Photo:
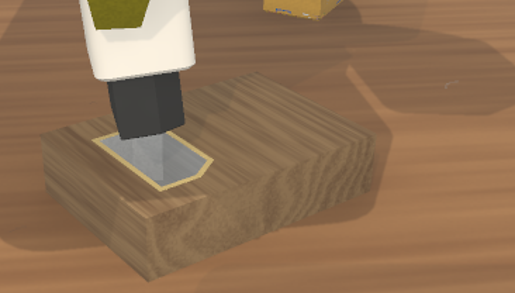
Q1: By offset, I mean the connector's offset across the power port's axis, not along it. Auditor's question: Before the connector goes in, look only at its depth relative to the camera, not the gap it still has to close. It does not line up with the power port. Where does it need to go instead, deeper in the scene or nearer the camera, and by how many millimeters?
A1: Nearer the camera, 3 mm
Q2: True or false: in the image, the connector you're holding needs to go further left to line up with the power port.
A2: False
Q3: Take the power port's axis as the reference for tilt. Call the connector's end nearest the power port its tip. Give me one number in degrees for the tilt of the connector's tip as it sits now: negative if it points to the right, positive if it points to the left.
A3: -6°
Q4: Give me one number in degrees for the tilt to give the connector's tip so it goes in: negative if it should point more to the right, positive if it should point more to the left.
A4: +6°
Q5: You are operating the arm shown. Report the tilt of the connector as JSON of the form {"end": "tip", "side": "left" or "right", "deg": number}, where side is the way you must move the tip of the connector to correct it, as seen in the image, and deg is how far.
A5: {"end": "tip", "side": "left", "deg": 6}
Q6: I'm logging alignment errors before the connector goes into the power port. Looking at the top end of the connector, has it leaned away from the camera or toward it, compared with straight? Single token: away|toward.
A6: away
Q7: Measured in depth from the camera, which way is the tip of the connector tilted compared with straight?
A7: Toward the camera
